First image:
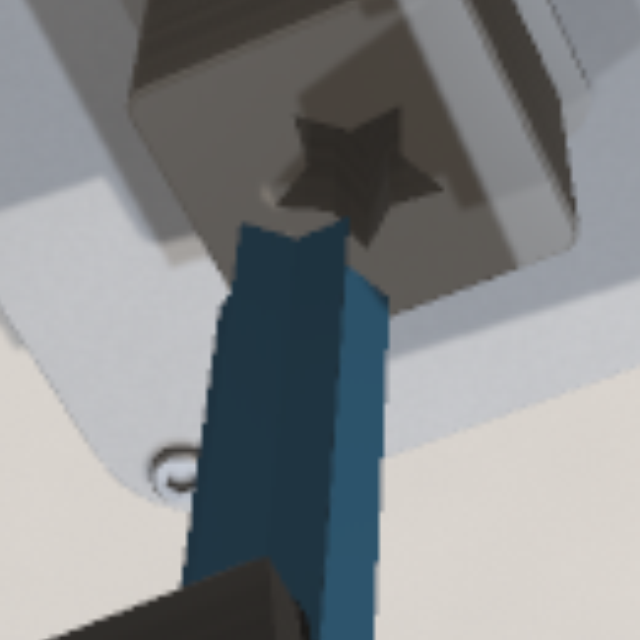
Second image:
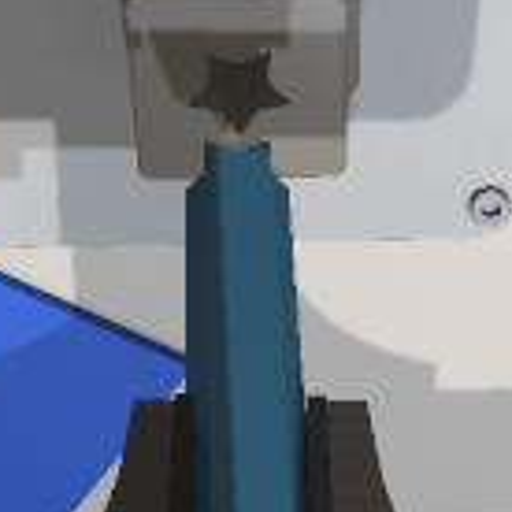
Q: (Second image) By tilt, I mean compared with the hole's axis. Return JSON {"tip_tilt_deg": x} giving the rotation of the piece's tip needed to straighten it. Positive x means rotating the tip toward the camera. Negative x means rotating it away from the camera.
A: {"tip_tilt_deg": -3}
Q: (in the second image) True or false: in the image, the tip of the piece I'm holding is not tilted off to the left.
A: False
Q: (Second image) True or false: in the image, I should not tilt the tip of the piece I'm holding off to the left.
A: True
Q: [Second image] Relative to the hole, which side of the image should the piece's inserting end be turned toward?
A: Right
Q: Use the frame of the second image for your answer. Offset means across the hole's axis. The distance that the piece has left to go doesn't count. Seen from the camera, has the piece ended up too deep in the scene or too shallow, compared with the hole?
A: Too deep
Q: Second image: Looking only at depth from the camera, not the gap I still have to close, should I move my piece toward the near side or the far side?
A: Toward the near side.
